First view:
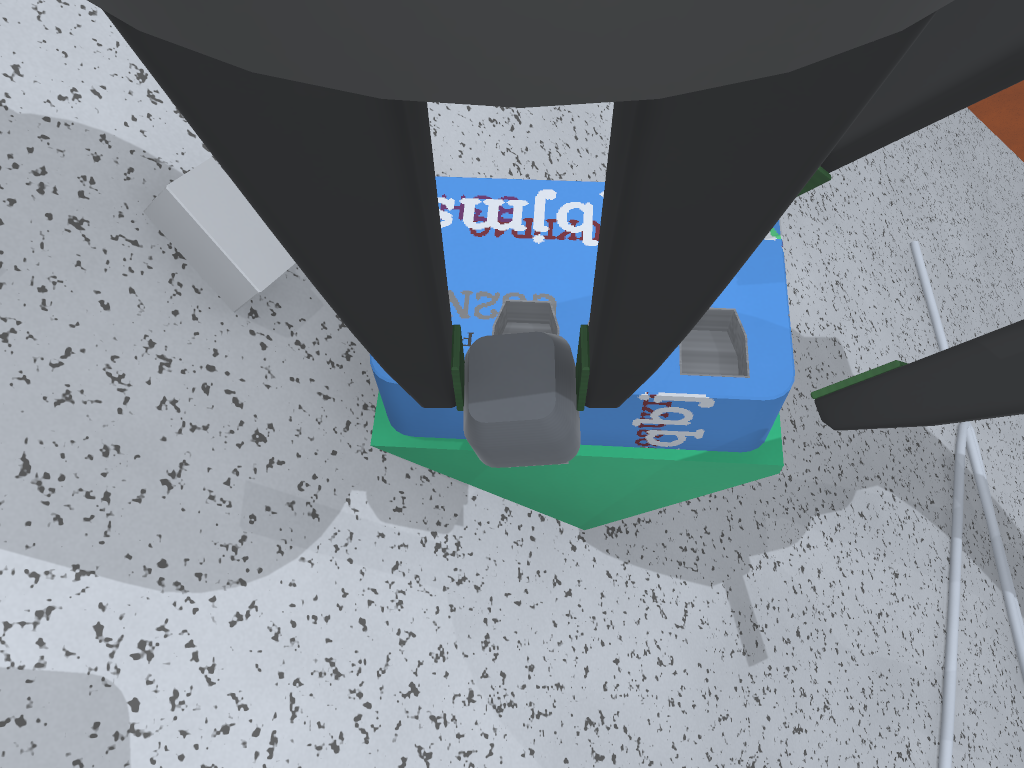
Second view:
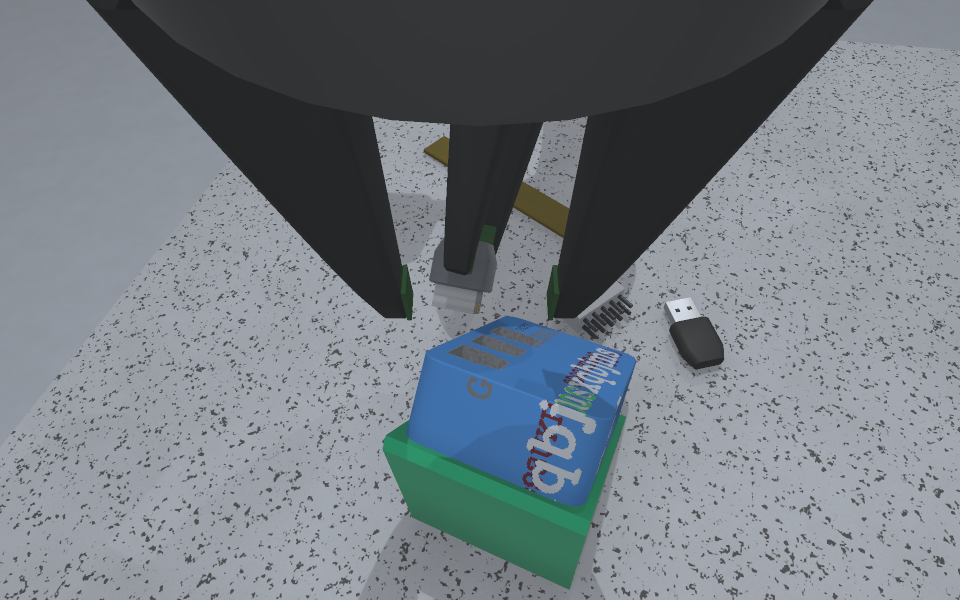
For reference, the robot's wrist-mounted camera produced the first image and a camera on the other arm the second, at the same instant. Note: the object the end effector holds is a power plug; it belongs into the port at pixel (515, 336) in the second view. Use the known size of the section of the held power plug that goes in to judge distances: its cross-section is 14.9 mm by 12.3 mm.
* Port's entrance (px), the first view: [525, 333]
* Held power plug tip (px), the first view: [535, 428]
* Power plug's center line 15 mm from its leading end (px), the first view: [521, 399]
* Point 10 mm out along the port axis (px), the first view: [524, 306]
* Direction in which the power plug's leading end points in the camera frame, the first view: [0.17, 0.39, 0.91]
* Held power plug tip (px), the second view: [456, 309]
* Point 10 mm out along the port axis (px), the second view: [523, 309]
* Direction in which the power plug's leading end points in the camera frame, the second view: [-0.19, 0.98, 0.03]
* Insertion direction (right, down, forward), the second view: [-0.25, 0.95, 0.19]
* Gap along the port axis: 2.9 mm
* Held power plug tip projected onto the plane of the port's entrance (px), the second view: [454, 317]
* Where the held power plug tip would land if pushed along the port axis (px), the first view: [535, 435]
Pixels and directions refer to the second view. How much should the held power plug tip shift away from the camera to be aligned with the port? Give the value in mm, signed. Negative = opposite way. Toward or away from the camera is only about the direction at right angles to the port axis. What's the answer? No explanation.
-3.2
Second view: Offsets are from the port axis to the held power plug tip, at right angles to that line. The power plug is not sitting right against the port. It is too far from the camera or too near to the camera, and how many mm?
Too far from the camera, by 3.2 mm.
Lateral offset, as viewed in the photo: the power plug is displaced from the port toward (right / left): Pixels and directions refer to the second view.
Left
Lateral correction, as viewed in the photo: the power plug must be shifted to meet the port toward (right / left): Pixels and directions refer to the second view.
Right
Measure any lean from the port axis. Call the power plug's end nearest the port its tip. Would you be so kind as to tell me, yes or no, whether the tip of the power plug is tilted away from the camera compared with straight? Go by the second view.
No
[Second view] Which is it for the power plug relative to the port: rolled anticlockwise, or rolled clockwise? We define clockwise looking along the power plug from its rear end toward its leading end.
Anticlockwise
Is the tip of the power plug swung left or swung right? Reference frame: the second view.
It's swung right.
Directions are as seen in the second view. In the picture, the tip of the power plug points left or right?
right
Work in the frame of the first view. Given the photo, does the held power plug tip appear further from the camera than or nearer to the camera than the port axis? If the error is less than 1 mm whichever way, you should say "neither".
Nearer
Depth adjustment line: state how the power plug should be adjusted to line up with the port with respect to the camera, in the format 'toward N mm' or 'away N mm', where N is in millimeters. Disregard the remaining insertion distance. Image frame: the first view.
away 22.9 mm
